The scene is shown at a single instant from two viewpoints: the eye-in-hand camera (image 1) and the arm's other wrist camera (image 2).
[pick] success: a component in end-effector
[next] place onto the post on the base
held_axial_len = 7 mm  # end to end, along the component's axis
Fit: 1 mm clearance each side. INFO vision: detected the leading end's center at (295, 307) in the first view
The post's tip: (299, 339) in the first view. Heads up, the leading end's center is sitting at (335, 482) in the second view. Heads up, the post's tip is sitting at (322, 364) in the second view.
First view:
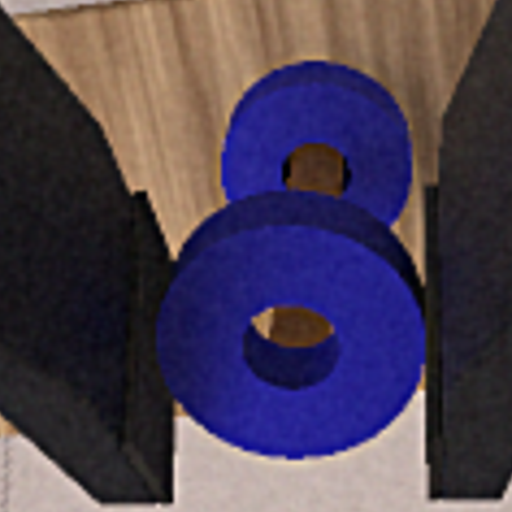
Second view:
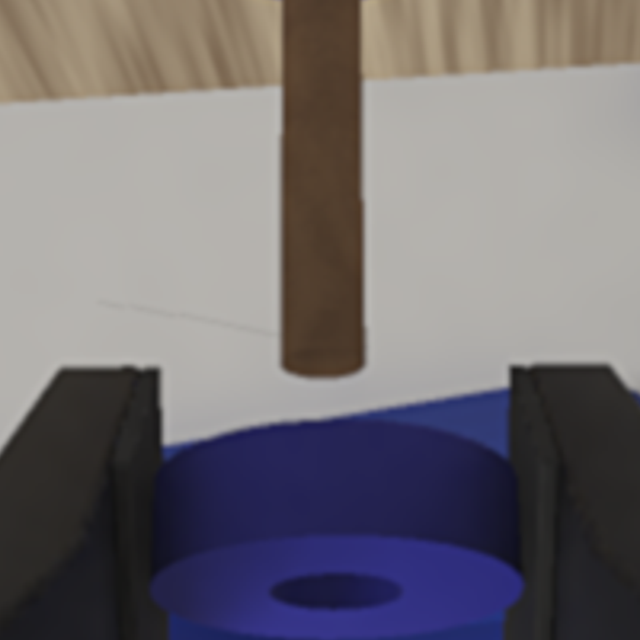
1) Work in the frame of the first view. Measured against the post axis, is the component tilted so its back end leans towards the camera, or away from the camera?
Towards

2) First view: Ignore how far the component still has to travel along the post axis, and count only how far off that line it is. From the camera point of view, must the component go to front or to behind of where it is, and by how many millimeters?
To behind, 10.7 mm

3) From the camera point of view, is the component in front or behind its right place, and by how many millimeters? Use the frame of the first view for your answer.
In front, 10.7 mm

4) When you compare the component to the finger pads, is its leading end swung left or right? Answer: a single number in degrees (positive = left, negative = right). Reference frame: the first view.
0
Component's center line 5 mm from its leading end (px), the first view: (292, 336)
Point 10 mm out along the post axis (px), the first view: (294, 396)
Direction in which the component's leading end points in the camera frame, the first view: [0.02, -0.56, 0.83]
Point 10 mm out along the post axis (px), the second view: (323, 502)
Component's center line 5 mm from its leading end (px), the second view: (336, 560)
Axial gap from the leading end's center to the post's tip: 12.0 mm
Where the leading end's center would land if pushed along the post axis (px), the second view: (334, 304)
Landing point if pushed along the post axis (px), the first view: (302, 241)
